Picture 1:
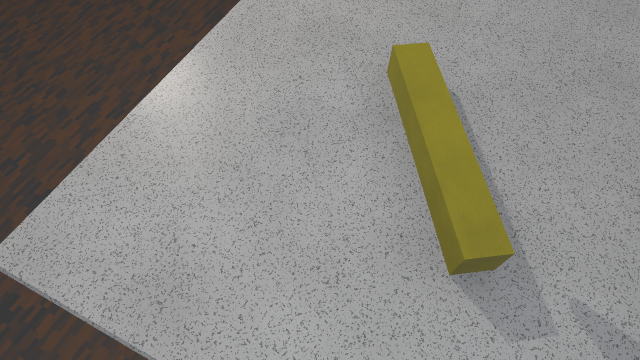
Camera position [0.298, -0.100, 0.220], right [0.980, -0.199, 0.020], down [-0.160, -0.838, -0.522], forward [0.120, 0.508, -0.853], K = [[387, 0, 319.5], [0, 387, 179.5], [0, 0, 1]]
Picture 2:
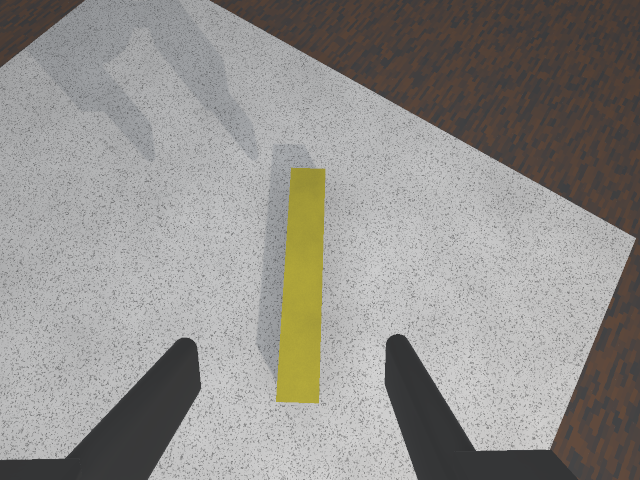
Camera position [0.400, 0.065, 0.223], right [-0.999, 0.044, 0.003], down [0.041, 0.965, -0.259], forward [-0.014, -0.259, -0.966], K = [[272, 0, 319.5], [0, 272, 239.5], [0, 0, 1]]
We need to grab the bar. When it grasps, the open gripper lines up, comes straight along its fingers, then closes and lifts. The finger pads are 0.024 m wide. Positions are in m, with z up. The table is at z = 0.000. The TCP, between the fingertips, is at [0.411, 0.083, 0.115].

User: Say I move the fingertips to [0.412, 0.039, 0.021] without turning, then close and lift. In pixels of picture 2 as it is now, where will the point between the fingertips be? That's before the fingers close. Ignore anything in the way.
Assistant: [302, 277]

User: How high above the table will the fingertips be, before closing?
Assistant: 0.021 m

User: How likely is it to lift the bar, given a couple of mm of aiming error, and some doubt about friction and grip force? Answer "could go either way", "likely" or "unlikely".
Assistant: likely
